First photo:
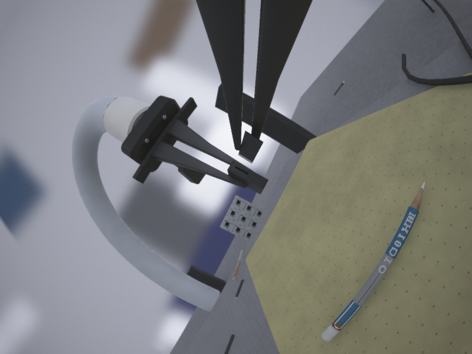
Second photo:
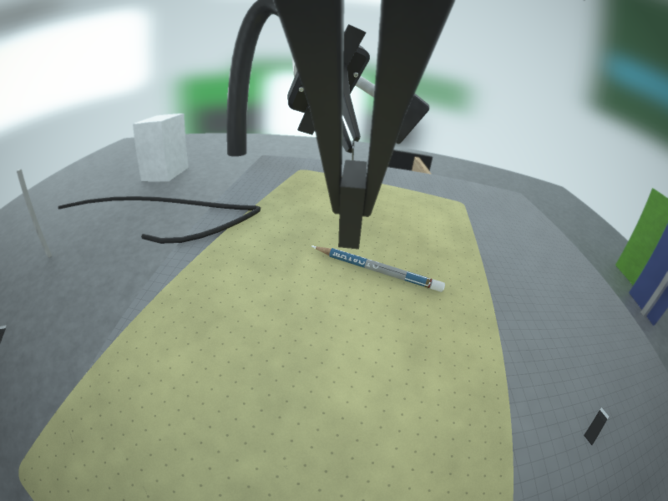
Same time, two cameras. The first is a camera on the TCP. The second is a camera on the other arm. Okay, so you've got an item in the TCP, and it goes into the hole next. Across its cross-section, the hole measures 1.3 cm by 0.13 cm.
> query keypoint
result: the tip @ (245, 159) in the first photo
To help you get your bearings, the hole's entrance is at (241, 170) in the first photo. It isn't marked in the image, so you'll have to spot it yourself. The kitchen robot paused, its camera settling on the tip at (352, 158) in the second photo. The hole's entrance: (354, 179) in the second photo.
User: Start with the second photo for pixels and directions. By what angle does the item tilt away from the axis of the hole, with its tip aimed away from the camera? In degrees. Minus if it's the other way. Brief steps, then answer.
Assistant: Tip at (352, 158)
30 mm back along its center line: (353, 142)
If it were straight, that would be at (355, 137)
The difference has a component of 4.6 px away from the camera
At about 1.32 px/mm, that's 4.6 / 1.32 = 3.5 mm
Its back end leans asin(3.5 / 30) = 7° that way, so its tip points towards the camera
Answer: -7
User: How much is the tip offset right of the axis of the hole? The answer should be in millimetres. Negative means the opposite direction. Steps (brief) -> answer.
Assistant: Tip at (352, 158), hole at (354, 179)
Gap along the axis ≈ 25.9 mm
Pushed straight in, it lands at (349, 181)
Its miss has a component of 4.3 px left
Scale that way ≈ 1.97 px/mm
Offset = 4.3 / 1.97 = 2.2 mm
Answer: -2.2
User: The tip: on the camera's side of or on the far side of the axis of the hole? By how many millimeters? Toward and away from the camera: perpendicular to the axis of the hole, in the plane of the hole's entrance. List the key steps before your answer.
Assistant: The second photo: tip at (352, 158), hole at (354, 179)
The first photo: tip at (245, 159), hole at (241, 170)
Let g be the gap along the axis, d the offset away from the second photo's camera, and s the offset to the right in the second photo
s ≈ -2.2 mm
In the second photo it looks 12.3 mm out along the axis: 0.54 g - 0.84 d - 0.01 s = 12.3
In the first photo it looks 2.7 mm across the axis (right is positive): 0.89 d - 0.45 s = 2.7
Solving: g = 25.7 mm, d = 1.9 mm
Answer: 1.9 mm to the far side
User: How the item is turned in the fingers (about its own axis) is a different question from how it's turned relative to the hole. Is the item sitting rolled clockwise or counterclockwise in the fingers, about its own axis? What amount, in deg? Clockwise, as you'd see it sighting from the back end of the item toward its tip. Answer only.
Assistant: 27° clockwise
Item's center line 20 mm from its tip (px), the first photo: (249, 149)
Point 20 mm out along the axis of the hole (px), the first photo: (241, 162)
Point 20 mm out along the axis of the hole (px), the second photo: (356, 160)
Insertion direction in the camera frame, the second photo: [-0.12, 0.72, -0.68]
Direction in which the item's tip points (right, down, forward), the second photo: [-0.08, 0.65, -0.76]
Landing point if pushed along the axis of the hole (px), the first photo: (244, 169)
